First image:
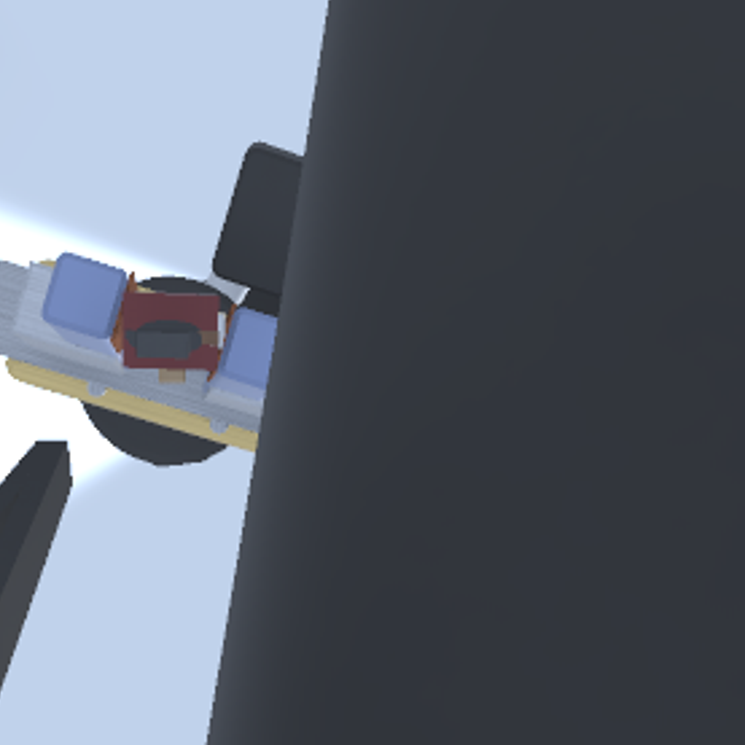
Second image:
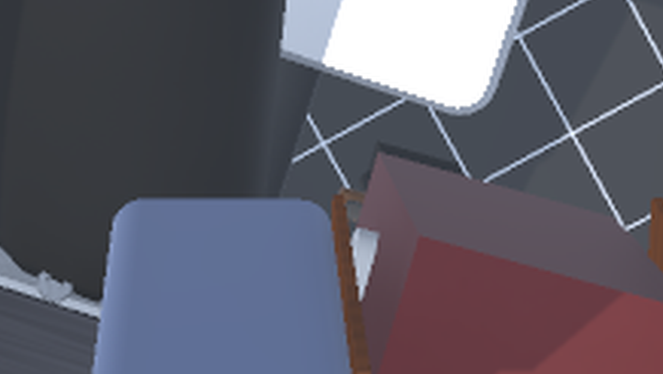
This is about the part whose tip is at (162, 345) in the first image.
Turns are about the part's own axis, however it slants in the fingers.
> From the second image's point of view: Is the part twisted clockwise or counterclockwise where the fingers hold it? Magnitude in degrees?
15.2° clockwise
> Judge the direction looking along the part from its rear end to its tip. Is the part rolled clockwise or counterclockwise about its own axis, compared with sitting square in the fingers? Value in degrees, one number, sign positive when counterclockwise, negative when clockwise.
-15.2
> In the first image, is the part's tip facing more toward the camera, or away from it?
Toward
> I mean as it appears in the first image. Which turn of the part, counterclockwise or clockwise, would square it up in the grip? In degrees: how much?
15.2° clockwise
